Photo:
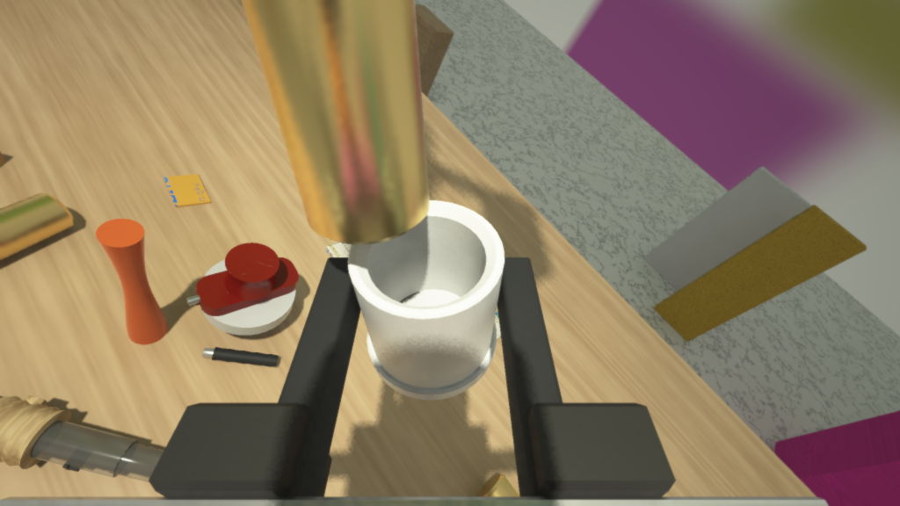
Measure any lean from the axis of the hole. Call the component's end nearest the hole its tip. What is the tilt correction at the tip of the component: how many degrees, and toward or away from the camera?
12.2° away from the camera
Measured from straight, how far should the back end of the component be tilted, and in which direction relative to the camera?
12.2°, toward the camera
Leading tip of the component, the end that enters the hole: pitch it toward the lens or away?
Away
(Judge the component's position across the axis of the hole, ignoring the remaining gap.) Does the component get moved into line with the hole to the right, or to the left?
right
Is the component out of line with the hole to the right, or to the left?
left
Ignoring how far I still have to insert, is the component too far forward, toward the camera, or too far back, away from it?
It's too far back.
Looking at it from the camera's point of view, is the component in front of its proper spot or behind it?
behind
